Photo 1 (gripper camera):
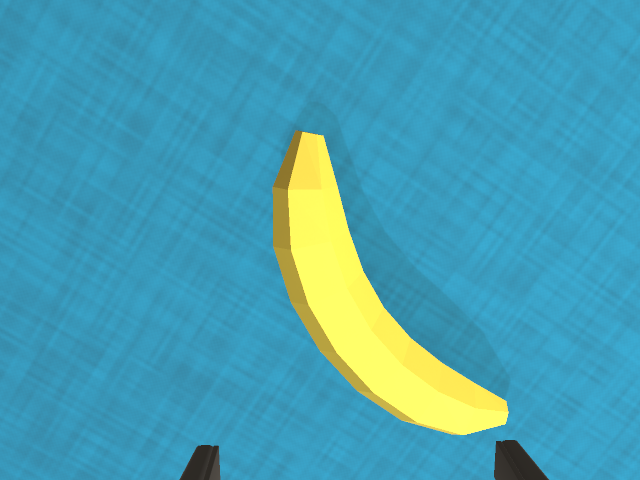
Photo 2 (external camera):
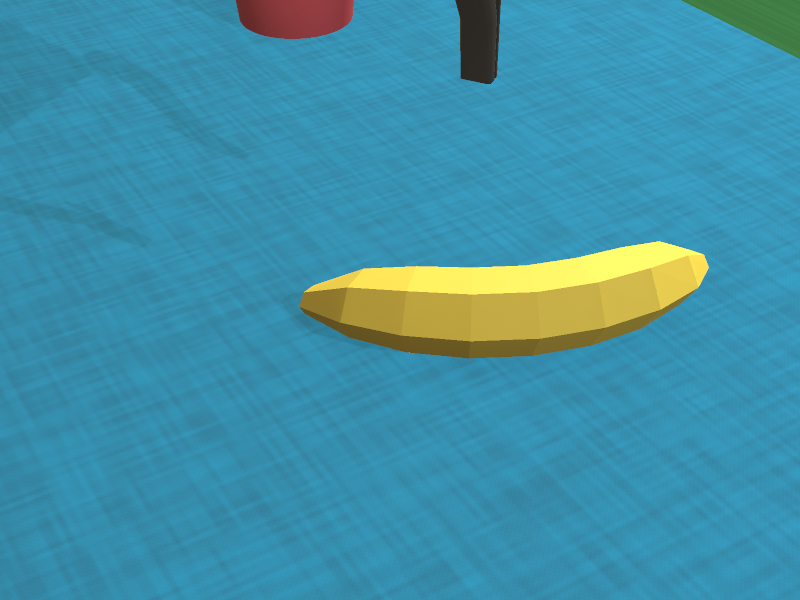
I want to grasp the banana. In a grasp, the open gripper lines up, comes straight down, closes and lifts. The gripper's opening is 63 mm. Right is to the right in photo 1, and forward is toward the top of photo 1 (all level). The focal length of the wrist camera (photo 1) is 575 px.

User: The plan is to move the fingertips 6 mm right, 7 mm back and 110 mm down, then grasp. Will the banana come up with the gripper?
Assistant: Yes.
